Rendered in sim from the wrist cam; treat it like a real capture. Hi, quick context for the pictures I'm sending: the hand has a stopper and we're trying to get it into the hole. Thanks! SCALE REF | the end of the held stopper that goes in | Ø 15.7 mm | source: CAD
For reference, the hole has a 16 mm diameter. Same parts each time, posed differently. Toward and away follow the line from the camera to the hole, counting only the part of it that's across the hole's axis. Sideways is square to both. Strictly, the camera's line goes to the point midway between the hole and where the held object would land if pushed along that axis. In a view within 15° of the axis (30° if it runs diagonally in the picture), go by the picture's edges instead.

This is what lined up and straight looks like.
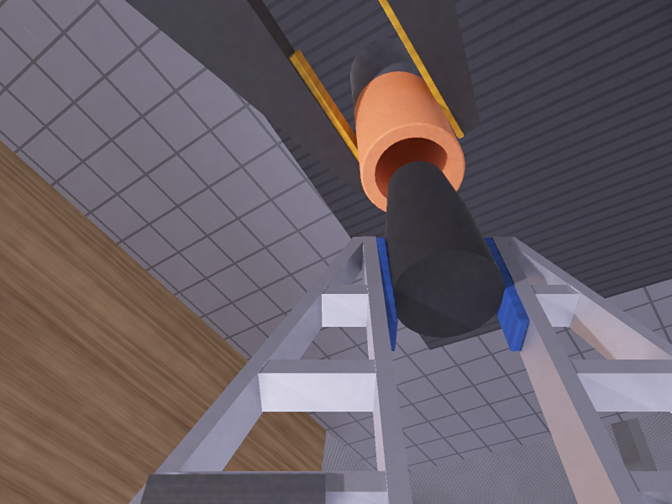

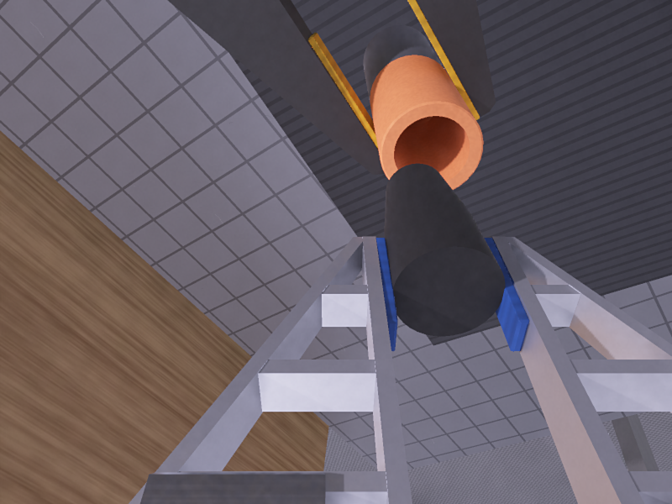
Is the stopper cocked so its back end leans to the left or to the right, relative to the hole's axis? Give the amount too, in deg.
right, 1°
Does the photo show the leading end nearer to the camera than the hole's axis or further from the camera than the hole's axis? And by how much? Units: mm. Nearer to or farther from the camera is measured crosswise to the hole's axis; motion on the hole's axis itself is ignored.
further, 1.8 mm
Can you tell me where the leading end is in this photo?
[415, 190]
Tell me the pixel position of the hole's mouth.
[431, 152]
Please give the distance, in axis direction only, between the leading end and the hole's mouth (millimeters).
10.3 mm

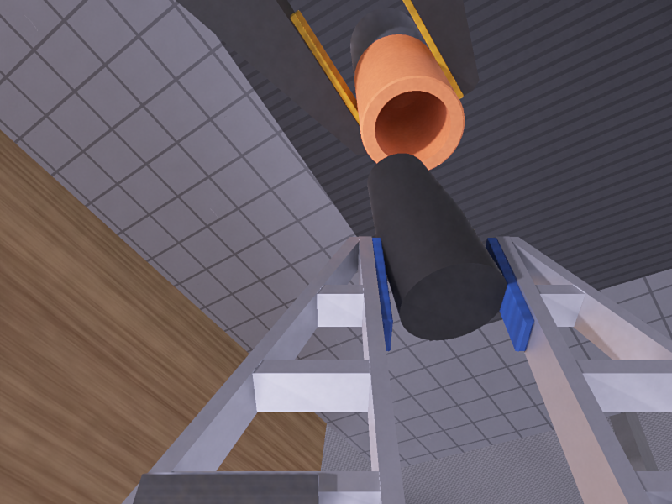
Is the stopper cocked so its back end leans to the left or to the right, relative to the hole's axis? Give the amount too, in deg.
right, 7°
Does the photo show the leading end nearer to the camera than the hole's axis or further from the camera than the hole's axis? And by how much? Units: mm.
further, 3.7 mm
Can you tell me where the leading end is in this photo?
[396, 179]
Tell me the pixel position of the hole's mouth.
[412, 128]
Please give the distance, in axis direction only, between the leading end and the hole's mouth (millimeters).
13.0 mm

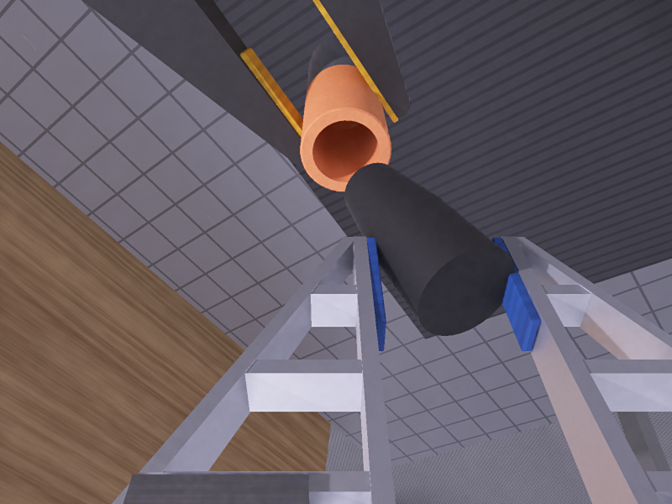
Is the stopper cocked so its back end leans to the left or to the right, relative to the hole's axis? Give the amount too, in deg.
right, 21°
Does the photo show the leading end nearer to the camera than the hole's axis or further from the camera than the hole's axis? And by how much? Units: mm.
nearer, 2.8 mm
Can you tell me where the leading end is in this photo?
[371, 190]
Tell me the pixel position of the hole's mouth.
[345, 152]
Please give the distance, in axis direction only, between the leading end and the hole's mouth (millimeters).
25.2 mm

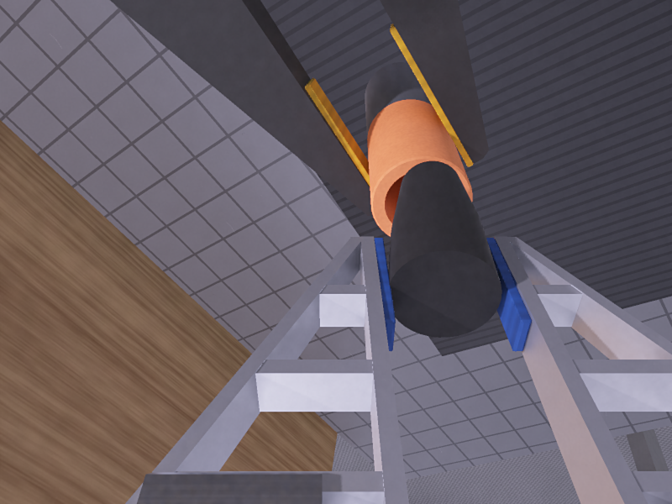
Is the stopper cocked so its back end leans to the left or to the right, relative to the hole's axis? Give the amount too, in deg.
left, 3°
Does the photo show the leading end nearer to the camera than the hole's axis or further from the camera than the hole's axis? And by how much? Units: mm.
nearer, 6.7 mm
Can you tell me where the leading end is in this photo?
[430, 187]
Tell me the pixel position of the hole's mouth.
[421, 203]
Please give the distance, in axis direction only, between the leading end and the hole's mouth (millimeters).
6.2 mm

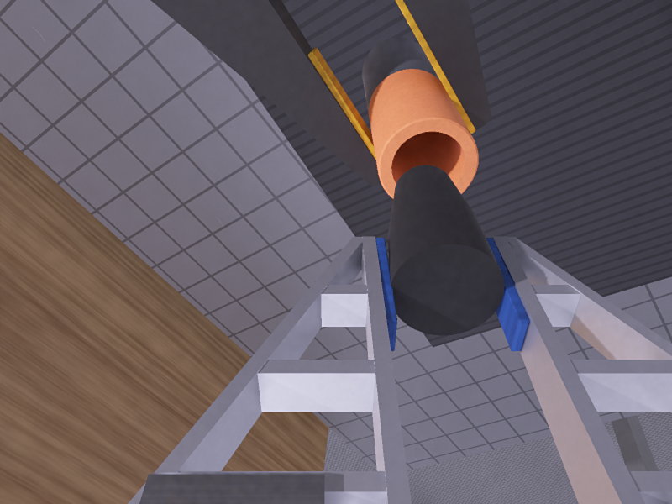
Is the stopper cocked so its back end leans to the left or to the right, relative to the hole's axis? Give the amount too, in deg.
left, 2°
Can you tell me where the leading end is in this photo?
[423, 192]
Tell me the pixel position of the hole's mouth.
[428, 166]
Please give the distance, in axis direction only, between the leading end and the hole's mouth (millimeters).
11.5 mm

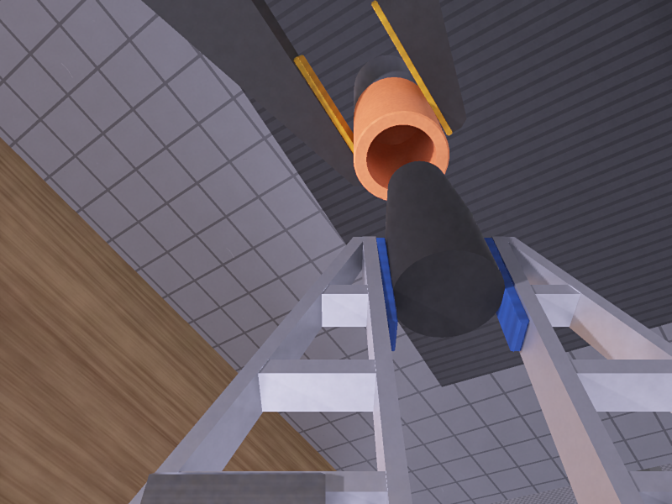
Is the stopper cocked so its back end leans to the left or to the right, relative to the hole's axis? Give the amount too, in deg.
right, 1°
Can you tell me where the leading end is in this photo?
[417, 188]
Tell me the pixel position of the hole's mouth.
[401, 159]
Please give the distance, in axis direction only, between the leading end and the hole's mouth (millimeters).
17.6 mm

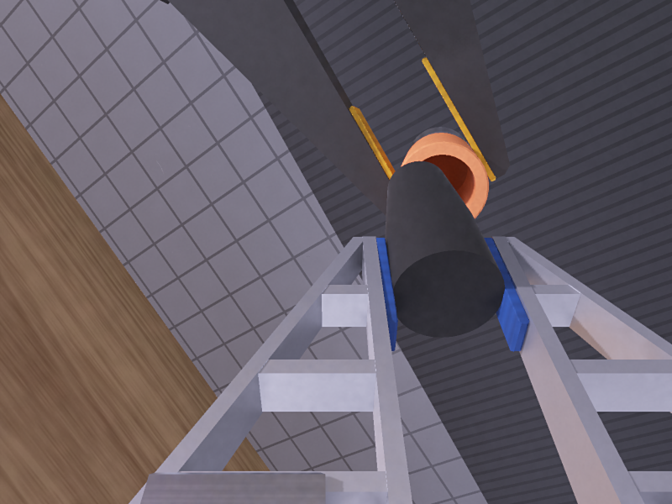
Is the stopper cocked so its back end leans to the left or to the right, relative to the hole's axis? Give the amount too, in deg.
right, 10°
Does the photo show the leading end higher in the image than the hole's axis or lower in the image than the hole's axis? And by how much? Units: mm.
higher, 3.4 mm
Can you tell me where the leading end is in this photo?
[417, 188]
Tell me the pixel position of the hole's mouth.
[441, 188]
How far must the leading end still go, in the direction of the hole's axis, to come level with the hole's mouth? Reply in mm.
Hard to tell from nearly end-on: roughly 15 to 30 mm. A look from the side would settle it.
